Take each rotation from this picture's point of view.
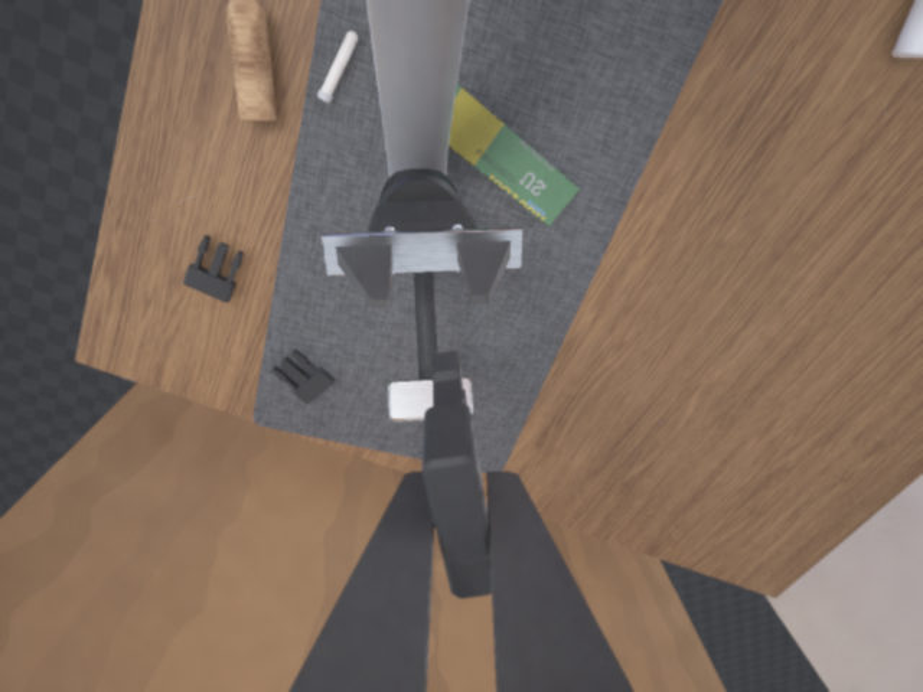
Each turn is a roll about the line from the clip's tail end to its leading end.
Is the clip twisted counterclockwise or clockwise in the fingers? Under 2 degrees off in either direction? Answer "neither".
counterclockwise
